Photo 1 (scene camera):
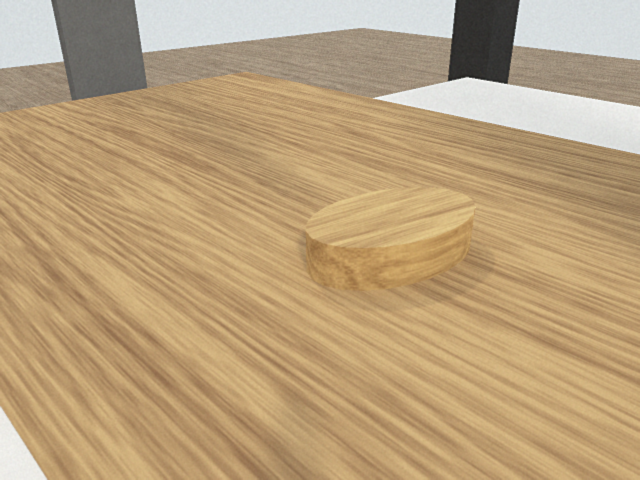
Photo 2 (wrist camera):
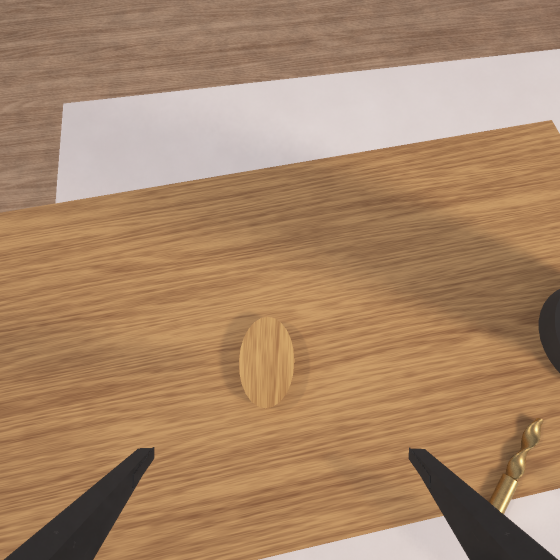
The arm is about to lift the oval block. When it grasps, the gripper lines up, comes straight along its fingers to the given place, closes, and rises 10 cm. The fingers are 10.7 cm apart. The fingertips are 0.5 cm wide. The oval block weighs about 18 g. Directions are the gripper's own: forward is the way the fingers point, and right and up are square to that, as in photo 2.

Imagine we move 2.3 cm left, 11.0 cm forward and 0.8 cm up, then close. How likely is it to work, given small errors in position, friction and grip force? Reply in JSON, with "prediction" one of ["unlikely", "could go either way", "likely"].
{"prediction": "likely"}

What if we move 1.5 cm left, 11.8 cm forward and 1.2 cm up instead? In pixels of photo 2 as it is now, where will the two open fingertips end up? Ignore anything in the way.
(191, 357) and (332, 357)
